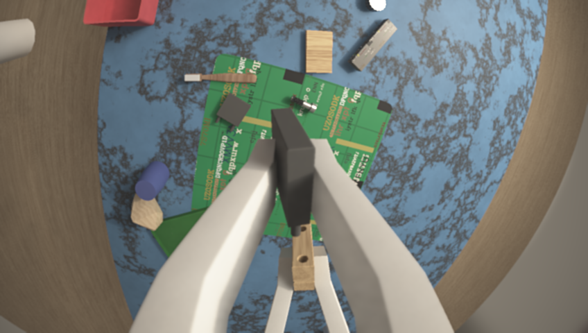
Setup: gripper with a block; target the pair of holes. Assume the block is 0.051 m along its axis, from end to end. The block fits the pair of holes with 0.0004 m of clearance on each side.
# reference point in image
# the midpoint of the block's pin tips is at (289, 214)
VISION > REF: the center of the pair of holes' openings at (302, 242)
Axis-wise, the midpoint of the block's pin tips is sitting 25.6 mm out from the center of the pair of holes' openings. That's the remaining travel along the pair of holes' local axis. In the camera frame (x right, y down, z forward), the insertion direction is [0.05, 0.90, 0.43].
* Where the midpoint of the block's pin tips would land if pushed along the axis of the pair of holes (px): (292, 249)
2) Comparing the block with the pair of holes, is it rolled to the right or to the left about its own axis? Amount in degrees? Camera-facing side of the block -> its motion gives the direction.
Right, 13 degrees
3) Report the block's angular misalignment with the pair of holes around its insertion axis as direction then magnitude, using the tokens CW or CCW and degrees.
CCW 13
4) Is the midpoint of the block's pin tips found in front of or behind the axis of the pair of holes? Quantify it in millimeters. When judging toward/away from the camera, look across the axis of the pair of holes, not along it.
In front, 5.4 mm
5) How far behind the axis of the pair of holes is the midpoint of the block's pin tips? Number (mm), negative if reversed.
-5.4
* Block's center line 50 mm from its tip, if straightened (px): (282, 120)
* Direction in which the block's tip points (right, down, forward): [-0.01, 0.82, 0.57]
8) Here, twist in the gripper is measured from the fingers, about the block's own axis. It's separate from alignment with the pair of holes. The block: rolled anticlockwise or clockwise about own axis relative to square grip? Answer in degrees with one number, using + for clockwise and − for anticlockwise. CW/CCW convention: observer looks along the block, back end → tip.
-13
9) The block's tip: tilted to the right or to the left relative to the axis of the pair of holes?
Left
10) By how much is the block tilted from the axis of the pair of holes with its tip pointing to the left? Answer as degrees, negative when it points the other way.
3
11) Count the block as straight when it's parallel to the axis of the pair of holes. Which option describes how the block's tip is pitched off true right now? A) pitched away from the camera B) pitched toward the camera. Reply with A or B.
A
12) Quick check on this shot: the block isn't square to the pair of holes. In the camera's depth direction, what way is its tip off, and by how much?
Away from the camera, 9°
